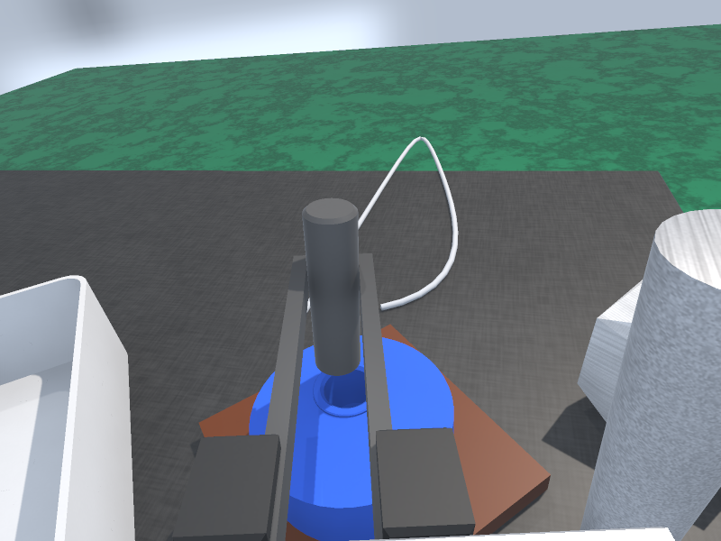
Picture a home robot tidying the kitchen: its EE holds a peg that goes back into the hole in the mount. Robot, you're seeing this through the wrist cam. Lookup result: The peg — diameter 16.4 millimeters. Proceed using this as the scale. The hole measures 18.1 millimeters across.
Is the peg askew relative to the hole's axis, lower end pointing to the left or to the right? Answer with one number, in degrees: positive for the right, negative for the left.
-5.8
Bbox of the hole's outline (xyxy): [323, 367, 372, 406]
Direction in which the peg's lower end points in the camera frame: [0.01, 0.84, 0.54]
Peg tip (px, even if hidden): x=338, y=361
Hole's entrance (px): x=347, y=385
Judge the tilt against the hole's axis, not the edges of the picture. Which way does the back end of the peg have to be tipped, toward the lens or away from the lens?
Toward the lens
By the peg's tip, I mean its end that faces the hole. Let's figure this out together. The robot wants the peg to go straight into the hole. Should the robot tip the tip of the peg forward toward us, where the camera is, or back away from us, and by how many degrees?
Back away from us, 1.7 degrees.
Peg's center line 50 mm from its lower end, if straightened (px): x=315, y=245
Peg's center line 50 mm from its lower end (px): x=331, y=241
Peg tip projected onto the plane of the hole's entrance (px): x=341, y=377
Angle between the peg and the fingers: 90.0°
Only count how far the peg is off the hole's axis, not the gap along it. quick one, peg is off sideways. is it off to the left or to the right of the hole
to the left
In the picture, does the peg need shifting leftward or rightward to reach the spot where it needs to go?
It needs shifting rightward.
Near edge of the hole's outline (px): x=351, y=405
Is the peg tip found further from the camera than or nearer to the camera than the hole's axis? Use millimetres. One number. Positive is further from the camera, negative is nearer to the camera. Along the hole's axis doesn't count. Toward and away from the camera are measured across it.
5
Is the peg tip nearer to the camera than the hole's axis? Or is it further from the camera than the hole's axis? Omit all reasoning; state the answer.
Further
